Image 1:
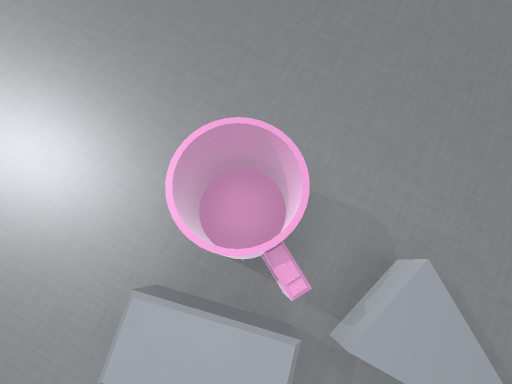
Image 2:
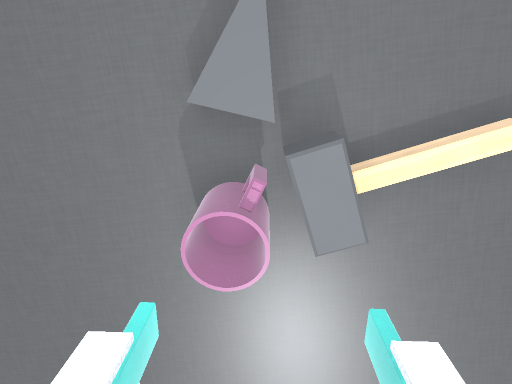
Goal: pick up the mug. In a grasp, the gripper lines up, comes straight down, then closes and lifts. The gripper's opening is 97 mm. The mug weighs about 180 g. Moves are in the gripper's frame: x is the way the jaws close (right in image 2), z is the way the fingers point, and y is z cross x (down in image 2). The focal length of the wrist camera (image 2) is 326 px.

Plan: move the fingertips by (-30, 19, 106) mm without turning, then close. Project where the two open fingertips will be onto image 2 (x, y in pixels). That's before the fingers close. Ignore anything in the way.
(164, 245) and (286, 248)

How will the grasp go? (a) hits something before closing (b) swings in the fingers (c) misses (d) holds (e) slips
c
